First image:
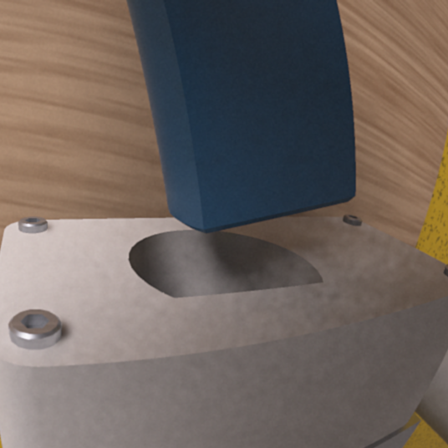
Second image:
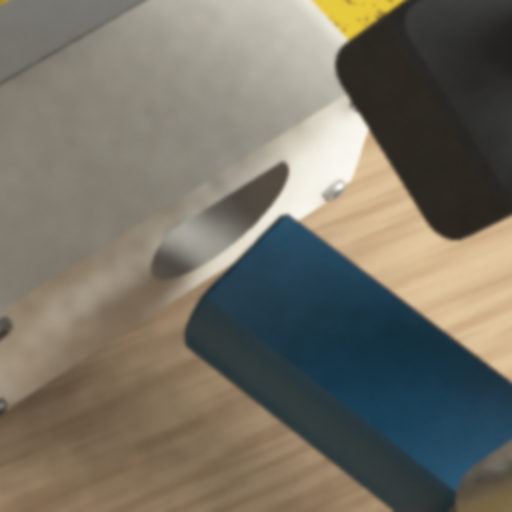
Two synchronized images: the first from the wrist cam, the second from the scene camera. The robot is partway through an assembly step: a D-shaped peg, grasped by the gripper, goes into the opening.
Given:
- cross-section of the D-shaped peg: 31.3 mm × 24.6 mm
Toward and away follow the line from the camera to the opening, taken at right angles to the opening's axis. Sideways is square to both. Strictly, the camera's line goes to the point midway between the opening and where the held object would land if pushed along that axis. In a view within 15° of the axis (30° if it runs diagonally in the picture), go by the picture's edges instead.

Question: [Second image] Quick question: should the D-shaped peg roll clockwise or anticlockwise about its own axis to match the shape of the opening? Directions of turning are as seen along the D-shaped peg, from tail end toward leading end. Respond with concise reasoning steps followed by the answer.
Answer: Across its leading end, its midline runs from x=186, y=323 to x=277, y=230
Matched to the opening, that would run from x=184, y=329 to x=279, y=224
So it's rolled about 9° clockwise
So: Anticlockwise
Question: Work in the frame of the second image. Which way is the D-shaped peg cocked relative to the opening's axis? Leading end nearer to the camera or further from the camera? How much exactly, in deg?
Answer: Nearer, 6°
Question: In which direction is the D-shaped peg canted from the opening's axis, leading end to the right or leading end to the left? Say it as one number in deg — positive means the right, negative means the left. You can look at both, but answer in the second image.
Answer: -13
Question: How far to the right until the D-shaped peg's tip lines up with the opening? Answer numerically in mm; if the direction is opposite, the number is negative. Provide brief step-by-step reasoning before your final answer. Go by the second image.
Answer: Leading end at x=232, y=276, opening at x=220, y=220
Gap along the axis ≈ 10.3 mm
Pushed straight in, it lands at x=199, y=235
Its miss has a component of 26.0 px to the left
Scale that way ≈ 5.32 px/mm
Offset = 26.0 / 5.32 = 4.9 mm
So: 4.9
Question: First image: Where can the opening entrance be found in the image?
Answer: x=227, y=262
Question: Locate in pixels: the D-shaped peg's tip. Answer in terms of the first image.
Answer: x=262, y=201
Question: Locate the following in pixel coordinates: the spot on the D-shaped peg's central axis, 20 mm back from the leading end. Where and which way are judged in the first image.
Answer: x=247, y=76
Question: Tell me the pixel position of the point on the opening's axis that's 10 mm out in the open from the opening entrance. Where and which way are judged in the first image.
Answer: x=237, y=203
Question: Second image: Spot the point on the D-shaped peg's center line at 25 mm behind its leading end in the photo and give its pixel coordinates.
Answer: x=340, y=359
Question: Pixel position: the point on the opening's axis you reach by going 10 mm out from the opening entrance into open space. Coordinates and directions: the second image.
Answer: x=253, y=260
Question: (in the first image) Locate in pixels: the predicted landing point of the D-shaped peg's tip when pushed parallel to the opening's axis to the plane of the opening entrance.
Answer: x=251, y=260
